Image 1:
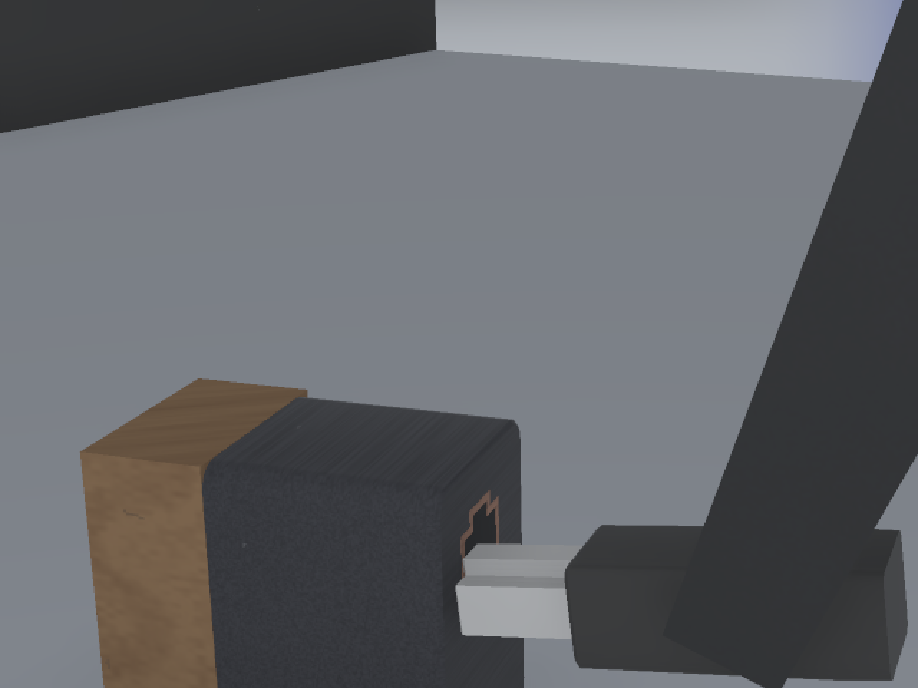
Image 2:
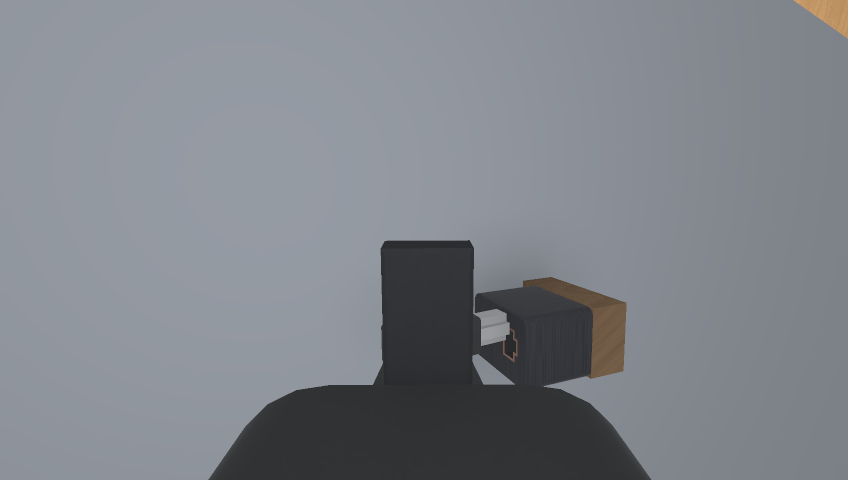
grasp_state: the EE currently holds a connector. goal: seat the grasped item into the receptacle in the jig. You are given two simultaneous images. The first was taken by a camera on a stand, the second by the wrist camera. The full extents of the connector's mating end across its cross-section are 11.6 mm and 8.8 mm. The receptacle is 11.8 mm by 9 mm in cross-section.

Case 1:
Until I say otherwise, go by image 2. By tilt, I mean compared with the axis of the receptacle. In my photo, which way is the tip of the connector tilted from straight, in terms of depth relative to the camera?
Away from the camera
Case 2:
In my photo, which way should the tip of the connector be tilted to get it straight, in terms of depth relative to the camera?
Toward the camera
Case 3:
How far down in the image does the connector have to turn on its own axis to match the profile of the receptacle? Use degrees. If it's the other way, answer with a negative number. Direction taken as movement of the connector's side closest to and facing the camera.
-1
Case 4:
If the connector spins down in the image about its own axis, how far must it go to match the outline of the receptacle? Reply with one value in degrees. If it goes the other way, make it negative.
-1
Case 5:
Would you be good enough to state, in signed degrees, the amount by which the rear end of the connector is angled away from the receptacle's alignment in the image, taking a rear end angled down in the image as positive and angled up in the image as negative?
+2°
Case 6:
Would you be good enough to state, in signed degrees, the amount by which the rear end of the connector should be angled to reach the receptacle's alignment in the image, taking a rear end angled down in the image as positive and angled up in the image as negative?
-2°
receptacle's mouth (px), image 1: (480, 547)
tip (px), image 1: (474, 591)
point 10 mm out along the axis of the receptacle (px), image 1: (553, 557)
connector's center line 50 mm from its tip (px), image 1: (878, 603)
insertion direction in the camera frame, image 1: [-0.93, -0.08, 0.35]
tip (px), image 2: (501, 324)
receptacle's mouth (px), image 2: (508, 342)
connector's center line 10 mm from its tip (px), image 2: (482, 328)
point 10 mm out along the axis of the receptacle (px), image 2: (487, 346)
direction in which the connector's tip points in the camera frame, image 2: [0.89, -0.09, 0.46]
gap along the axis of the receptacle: 1.9 mm
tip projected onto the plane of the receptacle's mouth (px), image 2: (505, 323)
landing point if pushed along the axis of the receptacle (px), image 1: (460, 589)
